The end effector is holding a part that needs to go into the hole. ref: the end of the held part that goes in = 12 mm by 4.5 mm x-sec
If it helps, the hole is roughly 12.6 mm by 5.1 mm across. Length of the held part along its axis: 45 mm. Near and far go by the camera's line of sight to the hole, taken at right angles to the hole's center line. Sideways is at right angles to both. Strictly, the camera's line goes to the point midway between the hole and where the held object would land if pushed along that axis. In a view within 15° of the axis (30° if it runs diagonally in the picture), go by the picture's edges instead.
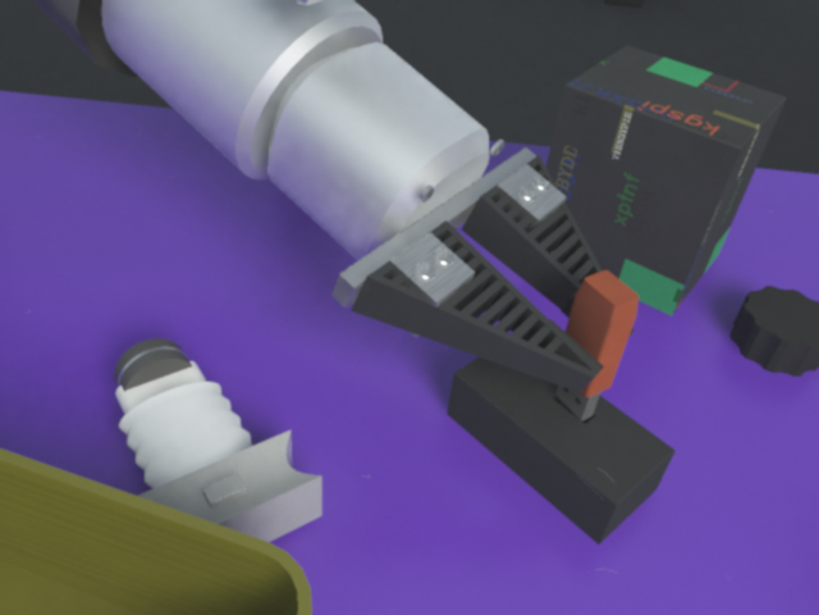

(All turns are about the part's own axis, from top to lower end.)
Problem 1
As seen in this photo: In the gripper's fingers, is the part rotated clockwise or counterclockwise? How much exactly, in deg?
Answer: Clockwise, 20°

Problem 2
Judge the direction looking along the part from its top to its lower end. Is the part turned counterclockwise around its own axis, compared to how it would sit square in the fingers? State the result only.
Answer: No

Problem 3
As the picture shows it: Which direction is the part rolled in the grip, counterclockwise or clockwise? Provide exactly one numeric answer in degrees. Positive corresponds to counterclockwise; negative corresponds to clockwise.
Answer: -20
